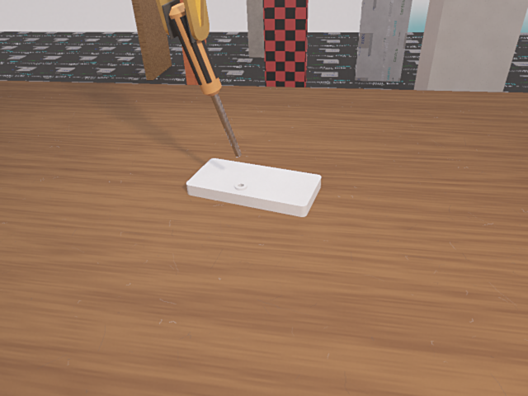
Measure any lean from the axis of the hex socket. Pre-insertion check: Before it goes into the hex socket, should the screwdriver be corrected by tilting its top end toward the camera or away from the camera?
Its top end should be tilted 4° away from the camera.
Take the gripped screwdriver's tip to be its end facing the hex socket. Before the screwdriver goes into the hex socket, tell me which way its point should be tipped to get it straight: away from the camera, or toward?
Toward
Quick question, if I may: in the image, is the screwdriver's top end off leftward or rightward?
It is off 16° leftward.
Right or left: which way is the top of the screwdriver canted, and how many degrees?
Left, 16 degrees
